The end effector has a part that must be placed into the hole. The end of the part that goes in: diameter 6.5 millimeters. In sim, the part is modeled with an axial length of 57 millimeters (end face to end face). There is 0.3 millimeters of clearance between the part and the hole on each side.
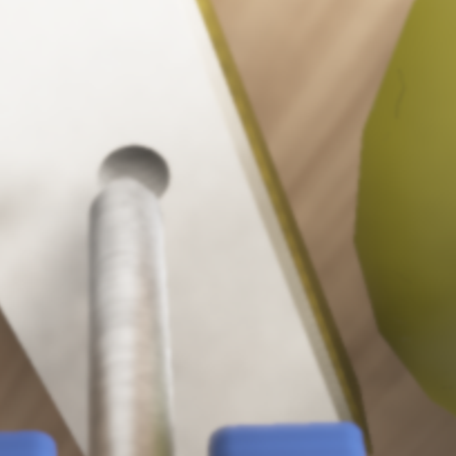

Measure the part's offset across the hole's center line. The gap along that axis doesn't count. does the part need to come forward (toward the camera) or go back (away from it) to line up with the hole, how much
back, 3.2 mm
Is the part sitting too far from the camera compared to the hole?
No
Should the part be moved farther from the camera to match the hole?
Yes
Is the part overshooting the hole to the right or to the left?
left
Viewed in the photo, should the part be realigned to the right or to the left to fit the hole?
Right
